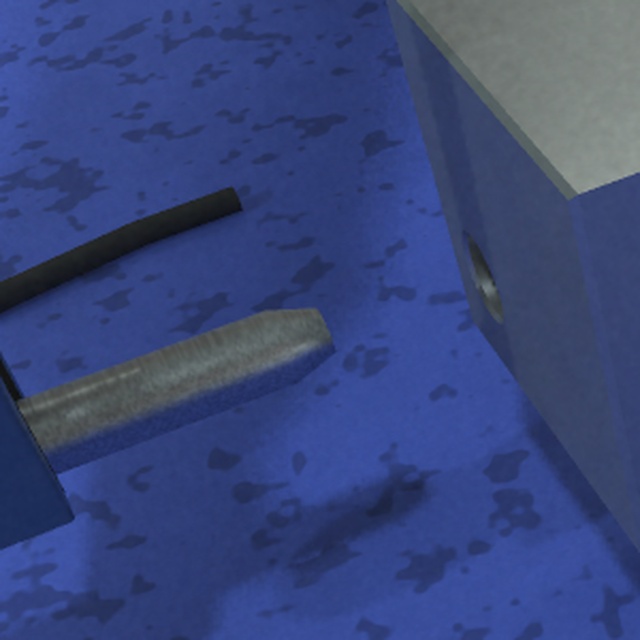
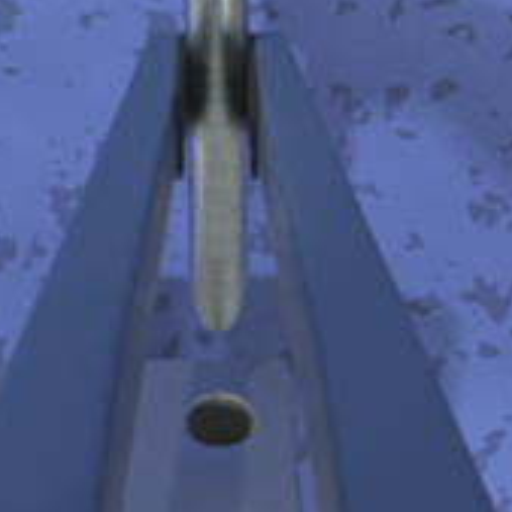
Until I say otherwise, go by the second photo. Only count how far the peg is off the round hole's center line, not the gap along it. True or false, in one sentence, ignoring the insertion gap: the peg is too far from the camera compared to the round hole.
False, it is not too far from the camera.
